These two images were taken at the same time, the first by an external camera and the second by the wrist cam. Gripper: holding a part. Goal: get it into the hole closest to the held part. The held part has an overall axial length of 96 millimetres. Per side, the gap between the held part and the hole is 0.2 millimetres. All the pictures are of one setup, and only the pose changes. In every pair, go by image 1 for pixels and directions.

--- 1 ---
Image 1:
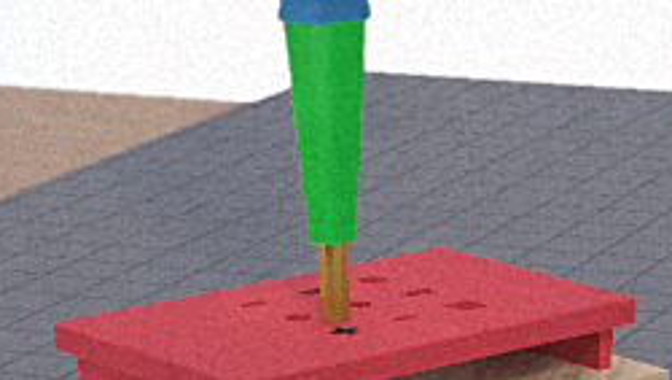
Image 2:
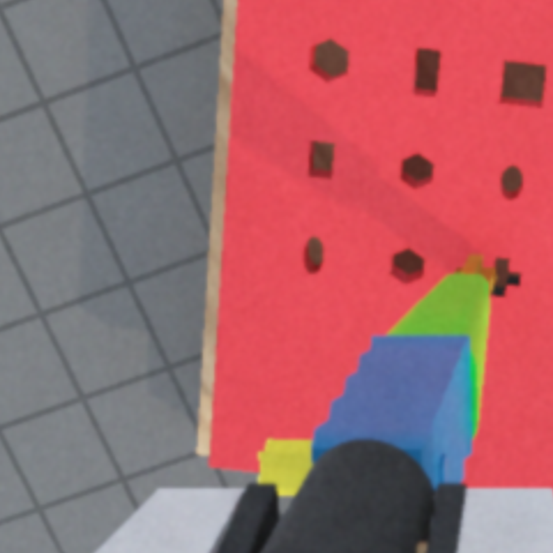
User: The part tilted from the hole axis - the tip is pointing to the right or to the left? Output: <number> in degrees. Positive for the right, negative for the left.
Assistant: 1
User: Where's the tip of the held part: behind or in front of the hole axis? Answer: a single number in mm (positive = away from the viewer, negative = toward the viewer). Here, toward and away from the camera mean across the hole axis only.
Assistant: 2.8
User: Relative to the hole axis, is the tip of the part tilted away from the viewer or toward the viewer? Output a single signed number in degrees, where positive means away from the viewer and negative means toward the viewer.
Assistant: -4

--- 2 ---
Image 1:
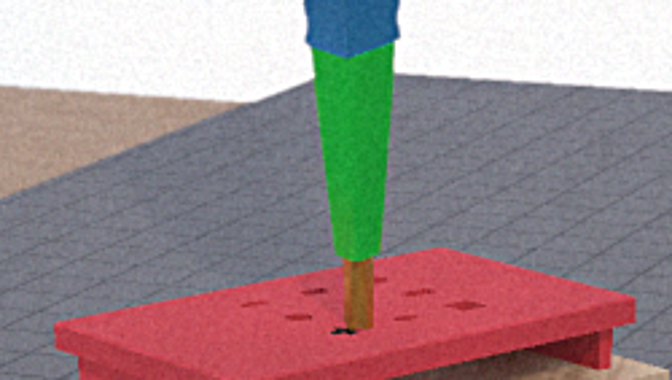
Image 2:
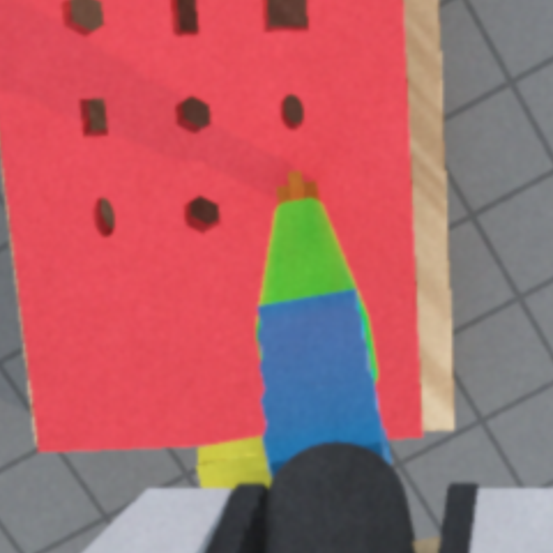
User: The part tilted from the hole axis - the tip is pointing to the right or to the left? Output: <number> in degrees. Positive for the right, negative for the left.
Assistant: 0
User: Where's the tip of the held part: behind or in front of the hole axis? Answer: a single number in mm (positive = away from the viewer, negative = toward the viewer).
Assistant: 1.8
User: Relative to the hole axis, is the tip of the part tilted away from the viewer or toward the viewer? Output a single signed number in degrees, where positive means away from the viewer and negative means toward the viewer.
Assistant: 10

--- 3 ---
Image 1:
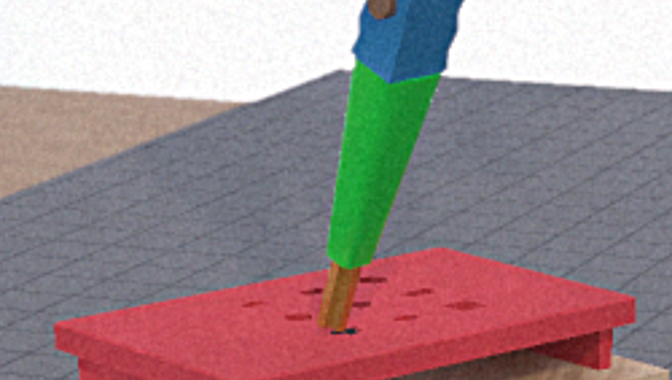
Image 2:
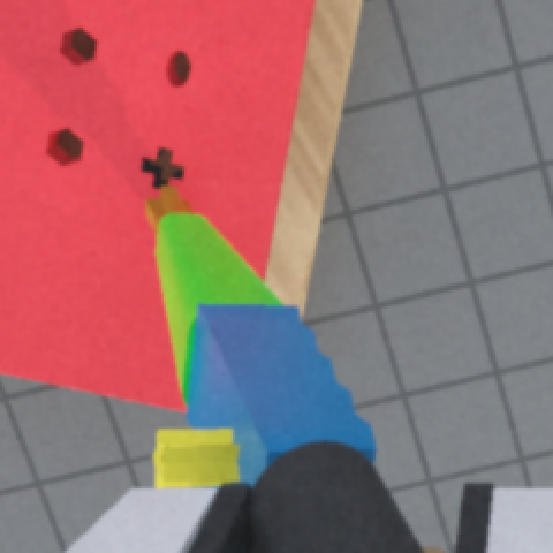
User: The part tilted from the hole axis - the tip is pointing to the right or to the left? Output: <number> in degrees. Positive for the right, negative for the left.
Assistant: -13
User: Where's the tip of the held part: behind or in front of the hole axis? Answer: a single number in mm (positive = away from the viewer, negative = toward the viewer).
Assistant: -3.5
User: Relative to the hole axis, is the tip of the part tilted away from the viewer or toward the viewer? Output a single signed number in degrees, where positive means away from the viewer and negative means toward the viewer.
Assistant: 18

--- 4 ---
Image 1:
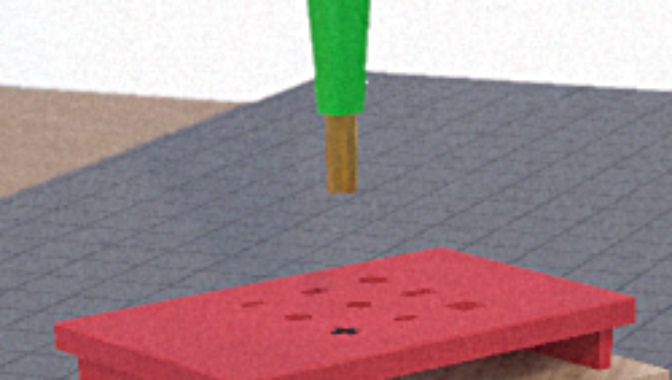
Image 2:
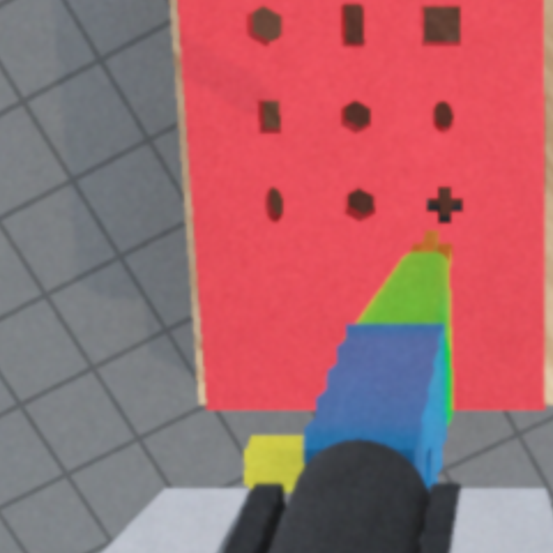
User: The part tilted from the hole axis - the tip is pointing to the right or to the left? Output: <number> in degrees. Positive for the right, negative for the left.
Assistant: 0
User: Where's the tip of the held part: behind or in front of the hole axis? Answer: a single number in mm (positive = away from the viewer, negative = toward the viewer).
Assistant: 0.0
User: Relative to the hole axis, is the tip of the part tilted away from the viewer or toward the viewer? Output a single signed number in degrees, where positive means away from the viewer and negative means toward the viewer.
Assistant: 0

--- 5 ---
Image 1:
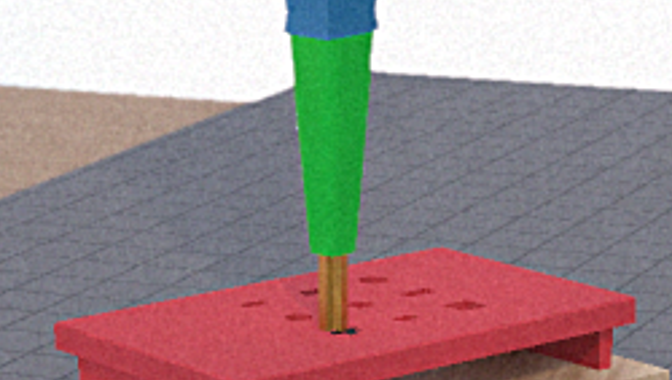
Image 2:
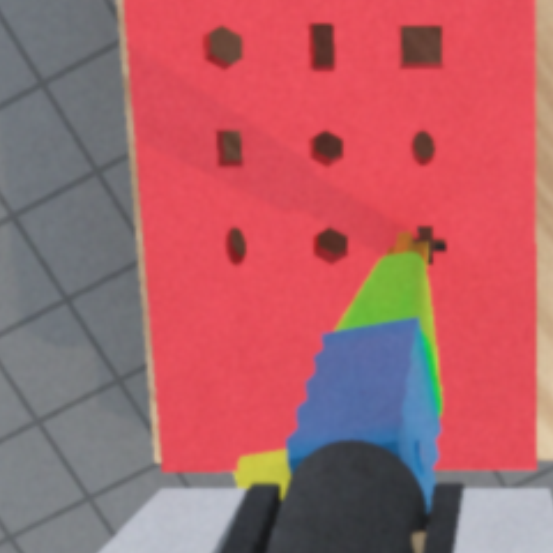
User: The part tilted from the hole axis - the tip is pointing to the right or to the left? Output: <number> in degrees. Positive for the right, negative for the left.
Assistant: -1
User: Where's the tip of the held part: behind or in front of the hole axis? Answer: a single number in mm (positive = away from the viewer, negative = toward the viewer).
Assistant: 1.4
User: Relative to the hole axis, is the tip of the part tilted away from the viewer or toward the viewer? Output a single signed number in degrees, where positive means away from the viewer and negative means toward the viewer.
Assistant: 1

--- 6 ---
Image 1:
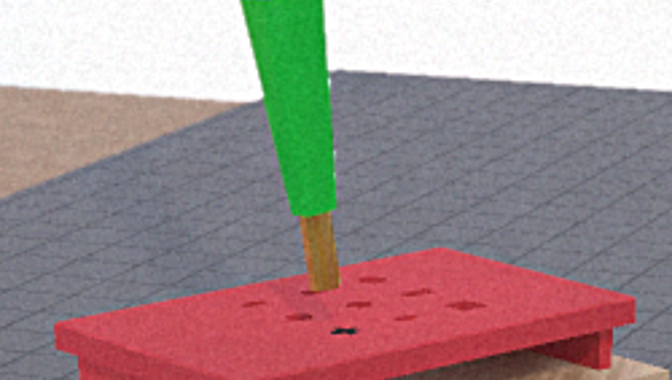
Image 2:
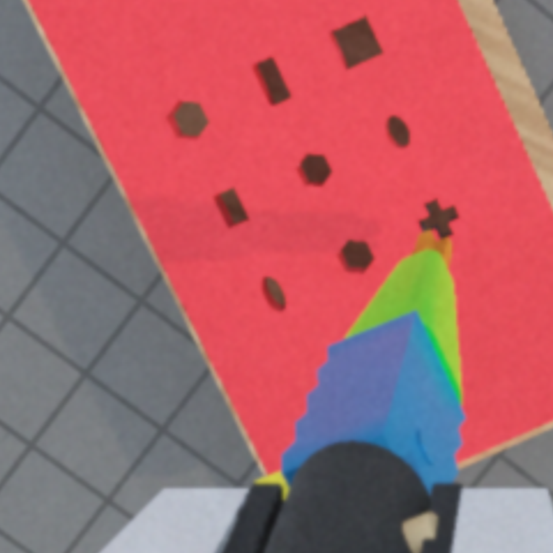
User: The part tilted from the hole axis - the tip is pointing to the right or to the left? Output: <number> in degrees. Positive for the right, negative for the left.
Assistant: 7
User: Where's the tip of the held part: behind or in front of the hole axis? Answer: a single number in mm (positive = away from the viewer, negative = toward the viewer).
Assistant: -0.3
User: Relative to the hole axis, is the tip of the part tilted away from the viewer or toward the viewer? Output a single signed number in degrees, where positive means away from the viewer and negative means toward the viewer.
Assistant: 0
